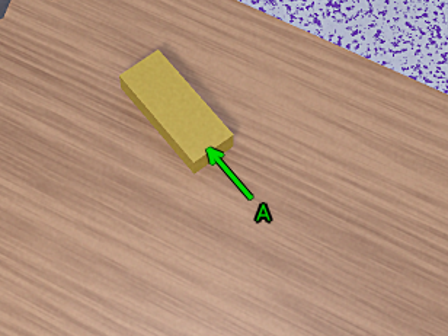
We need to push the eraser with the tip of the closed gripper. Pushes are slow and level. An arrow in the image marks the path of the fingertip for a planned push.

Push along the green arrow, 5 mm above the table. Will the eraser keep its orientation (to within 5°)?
Yes.
